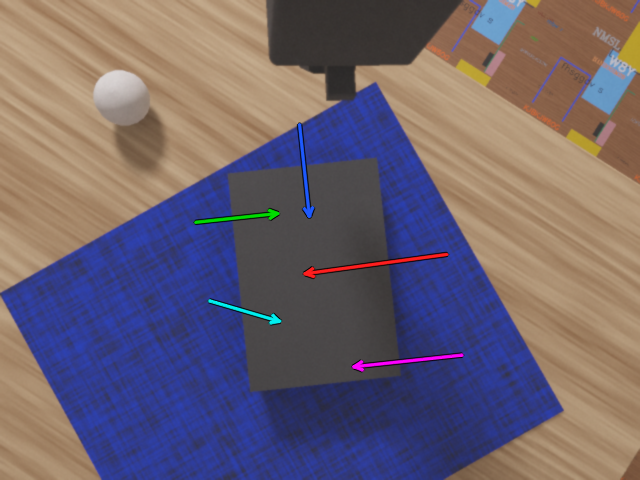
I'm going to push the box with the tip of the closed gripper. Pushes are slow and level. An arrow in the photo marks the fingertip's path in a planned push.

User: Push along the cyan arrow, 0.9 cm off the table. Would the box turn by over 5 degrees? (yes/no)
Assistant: yes

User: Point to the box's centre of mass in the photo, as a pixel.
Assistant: (314, 272)
